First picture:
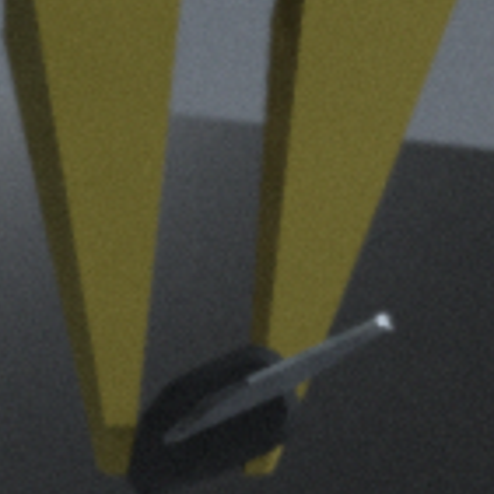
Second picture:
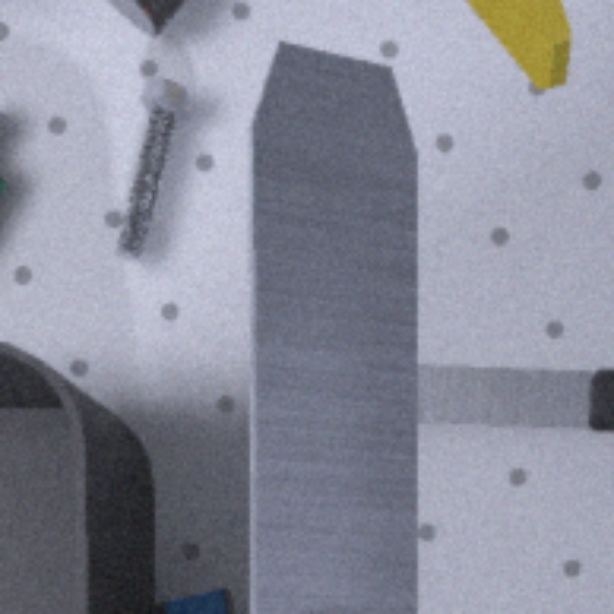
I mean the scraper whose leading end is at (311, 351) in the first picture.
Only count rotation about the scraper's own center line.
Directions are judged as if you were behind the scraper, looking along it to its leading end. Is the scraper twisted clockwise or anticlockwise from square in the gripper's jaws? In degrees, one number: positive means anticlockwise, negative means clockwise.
-26

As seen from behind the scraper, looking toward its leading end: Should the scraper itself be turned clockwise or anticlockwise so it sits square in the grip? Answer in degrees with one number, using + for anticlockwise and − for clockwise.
26

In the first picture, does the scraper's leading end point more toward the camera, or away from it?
toward

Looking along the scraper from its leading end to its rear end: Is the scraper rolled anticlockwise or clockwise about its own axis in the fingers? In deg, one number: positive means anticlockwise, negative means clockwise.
26
